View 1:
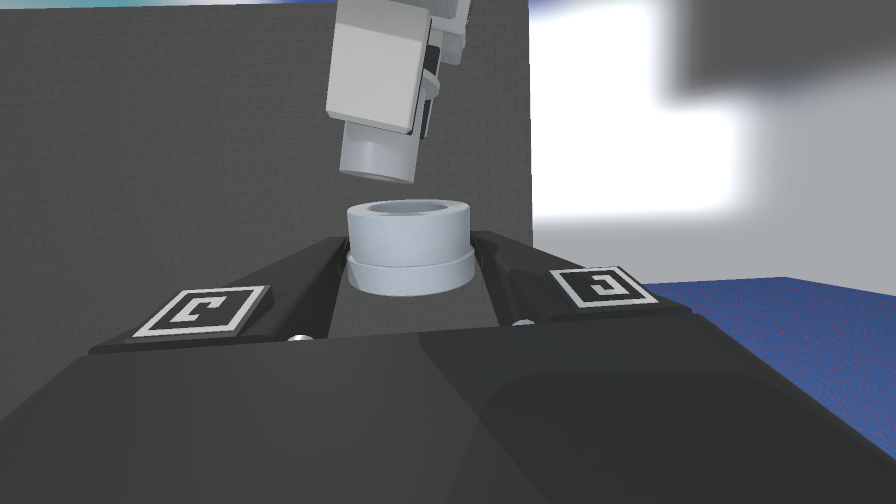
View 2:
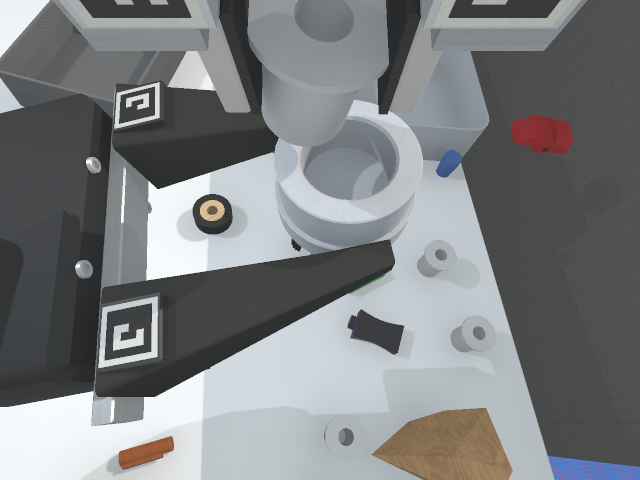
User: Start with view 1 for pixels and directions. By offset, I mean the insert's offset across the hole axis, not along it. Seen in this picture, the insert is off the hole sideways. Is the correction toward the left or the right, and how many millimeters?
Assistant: Toward the right, 9.6 mm
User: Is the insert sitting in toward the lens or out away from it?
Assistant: in
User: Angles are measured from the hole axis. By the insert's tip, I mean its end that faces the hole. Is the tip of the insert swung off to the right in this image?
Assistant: No.
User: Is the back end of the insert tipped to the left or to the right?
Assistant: right
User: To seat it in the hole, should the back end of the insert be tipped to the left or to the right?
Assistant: left
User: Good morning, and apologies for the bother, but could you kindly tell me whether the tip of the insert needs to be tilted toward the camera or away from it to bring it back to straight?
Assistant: Away
